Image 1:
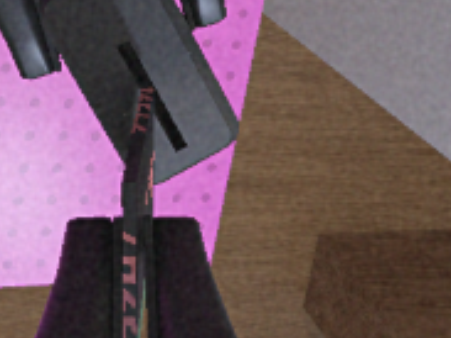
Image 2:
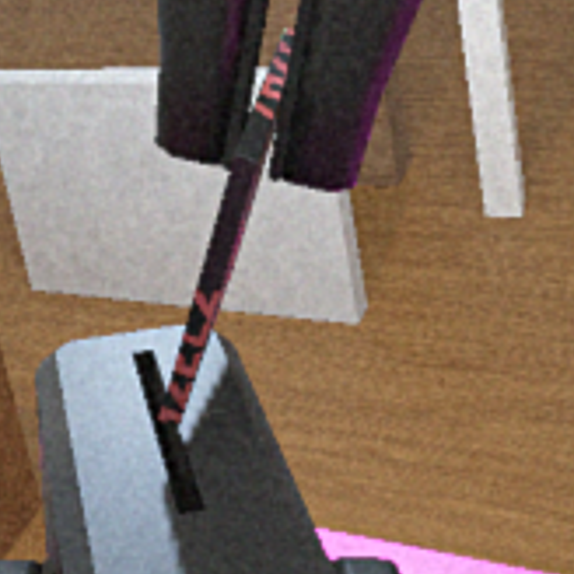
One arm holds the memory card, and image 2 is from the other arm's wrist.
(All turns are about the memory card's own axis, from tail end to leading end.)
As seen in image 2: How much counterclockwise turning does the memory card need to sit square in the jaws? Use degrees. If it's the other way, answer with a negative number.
1

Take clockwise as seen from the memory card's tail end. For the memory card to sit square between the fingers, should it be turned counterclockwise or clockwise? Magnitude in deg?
1° counterclockwise
